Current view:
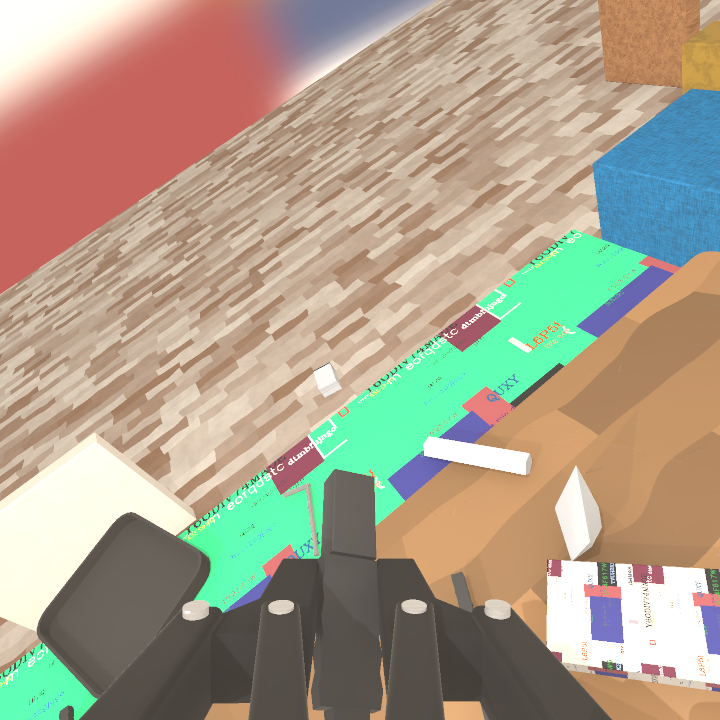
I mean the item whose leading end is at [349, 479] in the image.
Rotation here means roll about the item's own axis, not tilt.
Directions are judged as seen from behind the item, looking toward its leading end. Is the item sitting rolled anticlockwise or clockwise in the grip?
clockwise
